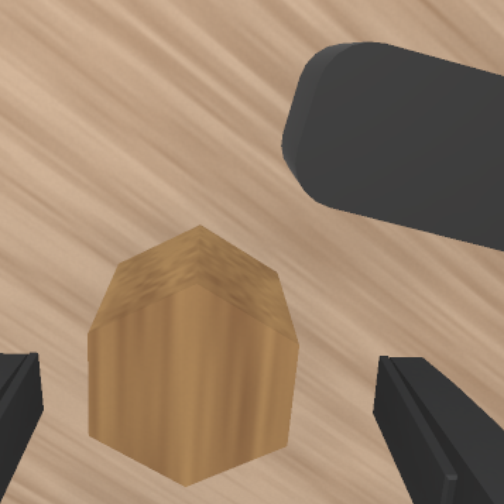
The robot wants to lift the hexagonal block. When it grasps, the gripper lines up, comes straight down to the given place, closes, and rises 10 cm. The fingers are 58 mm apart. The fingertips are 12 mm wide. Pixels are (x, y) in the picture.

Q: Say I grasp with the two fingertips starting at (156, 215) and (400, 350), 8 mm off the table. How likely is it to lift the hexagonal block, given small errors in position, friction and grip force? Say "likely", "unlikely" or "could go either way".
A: could go either way
